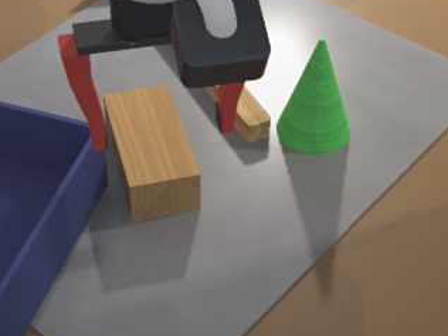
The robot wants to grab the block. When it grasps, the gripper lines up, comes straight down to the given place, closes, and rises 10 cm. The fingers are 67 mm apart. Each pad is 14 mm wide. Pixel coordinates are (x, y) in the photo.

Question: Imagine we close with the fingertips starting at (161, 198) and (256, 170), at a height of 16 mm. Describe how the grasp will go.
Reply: A finger hits the block on the way in.
